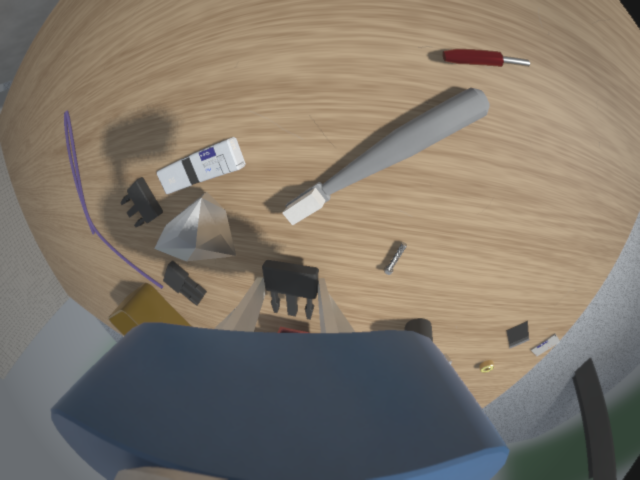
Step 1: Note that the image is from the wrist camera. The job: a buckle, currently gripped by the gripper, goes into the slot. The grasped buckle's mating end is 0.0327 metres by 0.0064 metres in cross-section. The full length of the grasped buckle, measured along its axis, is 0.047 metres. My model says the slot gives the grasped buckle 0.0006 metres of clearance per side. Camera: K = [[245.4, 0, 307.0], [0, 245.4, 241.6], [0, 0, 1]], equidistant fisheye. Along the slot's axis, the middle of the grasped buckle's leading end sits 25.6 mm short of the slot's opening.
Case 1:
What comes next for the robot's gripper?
Swing the buckle's tail end 2.3° left, pivoting on its leading end. Shift the buckle 2.8 mm right and 5.0 mm towards the camera. Then guide it straight in.
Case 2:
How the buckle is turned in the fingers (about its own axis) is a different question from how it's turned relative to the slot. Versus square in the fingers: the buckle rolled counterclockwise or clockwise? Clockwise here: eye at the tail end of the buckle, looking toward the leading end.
Clockwise
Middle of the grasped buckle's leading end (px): (292, 313)
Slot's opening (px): (299, 336)
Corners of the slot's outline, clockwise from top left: (281, 328), (320, 336), (318, 343), (278, 335)
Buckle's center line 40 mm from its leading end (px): (290, 275)
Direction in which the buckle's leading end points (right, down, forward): [0.00, 0.82, 0.57]
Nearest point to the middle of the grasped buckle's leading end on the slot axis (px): (297, 317)
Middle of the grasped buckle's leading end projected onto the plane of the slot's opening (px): (295, 332)
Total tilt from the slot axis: 2.5°
